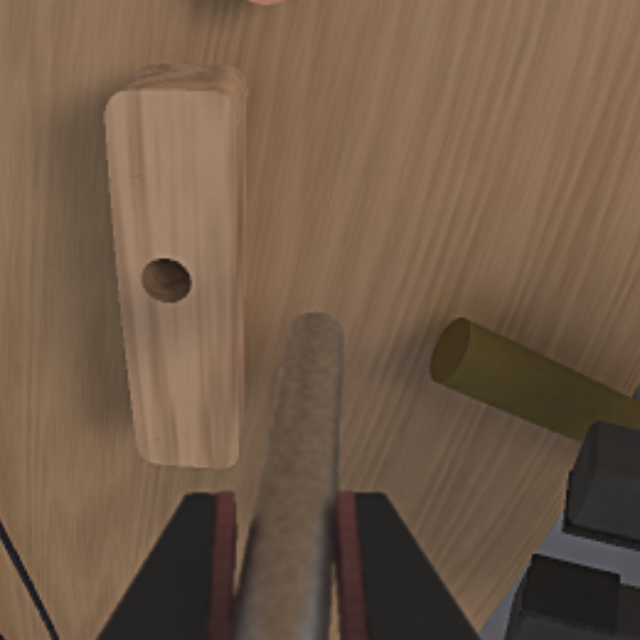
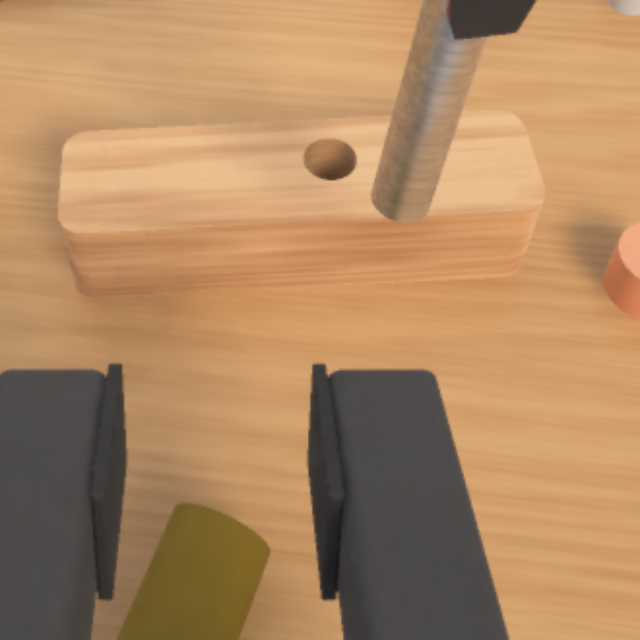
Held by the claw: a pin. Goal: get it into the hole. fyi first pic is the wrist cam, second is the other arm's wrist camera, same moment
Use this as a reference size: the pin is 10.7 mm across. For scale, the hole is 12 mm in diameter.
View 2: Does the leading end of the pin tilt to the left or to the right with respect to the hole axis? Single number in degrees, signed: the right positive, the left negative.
-5
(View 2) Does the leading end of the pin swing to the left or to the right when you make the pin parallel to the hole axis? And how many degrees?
Right, 5°
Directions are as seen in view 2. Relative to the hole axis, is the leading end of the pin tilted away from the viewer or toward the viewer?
Toward
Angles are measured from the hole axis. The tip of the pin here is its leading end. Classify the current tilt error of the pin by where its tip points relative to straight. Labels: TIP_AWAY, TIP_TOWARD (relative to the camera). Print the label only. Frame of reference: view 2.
TIP_TOWARD
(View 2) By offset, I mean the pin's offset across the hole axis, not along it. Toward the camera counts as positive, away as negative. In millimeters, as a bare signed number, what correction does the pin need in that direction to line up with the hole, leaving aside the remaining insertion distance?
-31.6
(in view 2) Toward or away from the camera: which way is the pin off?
Toward the camera
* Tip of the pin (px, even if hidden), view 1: (316, 334)
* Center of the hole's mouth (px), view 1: (166, 281)
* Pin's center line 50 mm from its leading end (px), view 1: (294, 515)
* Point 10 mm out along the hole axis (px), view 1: (158, 303)
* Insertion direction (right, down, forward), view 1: [0.05, -0.45, 0.89]
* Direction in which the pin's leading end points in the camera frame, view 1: [0.11, -0.35, 0.93]
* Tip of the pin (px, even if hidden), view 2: (399, 204)
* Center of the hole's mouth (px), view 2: (330, 158)
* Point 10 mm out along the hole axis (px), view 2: (332, 129)
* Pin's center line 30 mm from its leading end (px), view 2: (436, 82)
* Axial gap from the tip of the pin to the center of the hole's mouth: 29.3 mm
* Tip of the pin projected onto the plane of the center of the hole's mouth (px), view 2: (383, 290)
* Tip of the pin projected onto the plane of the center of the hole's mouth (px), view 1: (314, 261)
